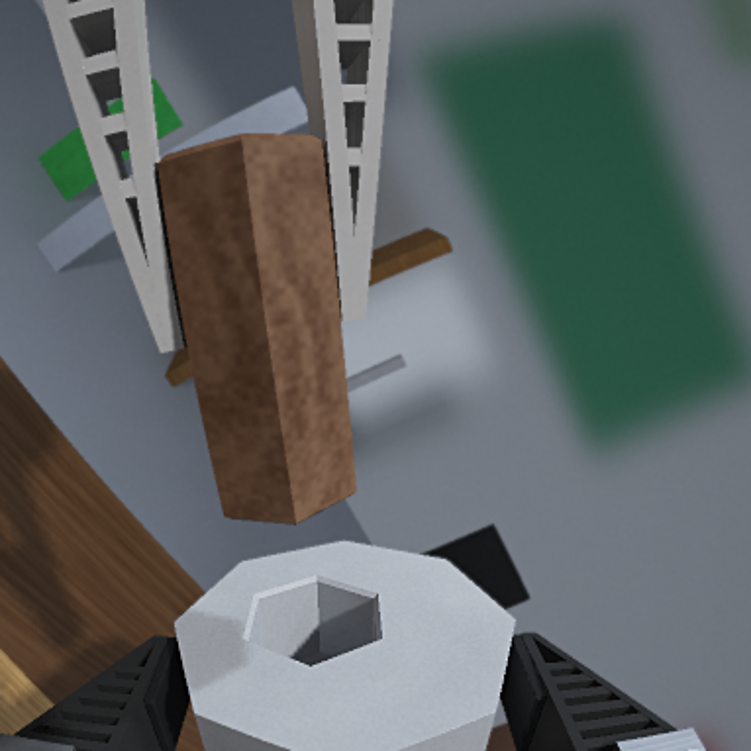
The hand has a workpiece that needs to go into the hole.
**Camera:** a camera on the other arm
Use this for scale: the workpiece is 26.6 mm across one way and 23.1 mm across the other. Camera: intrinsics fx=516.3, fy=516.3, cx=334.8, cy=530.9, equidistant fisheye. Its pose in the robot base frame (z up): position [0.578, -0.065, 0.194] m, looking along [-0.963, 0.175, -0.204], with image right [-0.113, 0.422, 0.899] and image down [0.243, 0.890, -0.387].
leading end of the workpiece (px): (286, 492)
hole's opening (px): (314, 615)
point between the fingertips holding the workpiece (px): (261, 329)
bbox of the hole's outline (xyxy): [249, 579, 377, 659]
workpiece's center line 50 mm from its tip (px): (244, 206)
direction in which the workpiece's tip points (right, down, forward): [0.10, 0.84, 0.54]
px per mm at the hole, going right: 4.7
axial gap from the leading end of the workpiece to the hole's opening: 29.6 mm
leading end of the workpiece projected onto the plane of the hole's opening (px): (295, 623)
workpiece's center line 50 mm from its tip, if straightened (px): (274, 206)
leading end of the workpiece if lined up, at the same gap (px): (308, 486)
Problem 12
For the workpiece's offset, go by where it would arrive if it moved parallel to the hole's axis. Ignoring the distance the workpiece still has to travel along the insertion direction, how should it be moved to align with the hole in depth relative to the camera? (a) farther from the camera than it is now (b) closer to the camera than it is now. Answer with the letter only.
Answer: a
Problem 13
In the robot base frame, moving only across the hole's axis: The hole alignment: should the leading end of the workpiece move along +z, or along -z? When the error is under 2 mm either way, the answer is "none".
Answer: +z
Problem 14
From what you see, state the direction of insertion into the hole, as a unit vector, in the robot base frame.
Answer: [-0.23, 0.88, -0.42]
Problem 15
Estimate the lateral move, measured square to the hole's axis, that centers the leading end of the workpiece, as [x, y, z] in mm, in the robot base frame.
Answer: [-3.1, 0.8, 3.4]
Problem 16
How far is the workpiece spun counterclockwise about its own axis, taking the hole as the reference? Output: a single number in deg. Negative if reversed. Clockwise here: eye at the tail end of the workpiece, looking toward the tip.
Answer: 12
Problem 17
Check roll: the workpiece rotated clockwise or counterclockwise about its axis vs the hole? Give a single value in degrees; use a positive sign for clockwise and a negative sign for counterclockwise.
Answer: -12
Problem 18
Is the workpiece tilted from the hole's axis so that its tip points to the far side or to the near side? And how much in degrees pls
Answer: far side, 5 degrees
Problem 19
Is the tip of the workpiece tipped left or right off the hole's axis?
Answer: right
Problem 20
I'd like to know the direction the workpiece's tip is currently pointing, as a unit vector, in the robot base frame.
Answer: [-0.32, 0.88, -0.35]
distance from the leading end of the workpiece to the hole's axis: 4.7 mm
